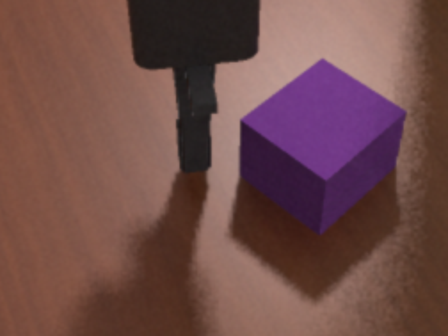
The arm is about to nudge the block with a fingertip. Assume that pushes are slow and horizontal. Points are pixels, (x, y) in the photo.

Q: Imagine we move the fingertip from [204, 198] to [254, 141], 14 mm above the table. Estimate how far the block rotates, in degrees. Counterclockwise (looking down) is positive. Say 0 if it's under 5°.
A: -24
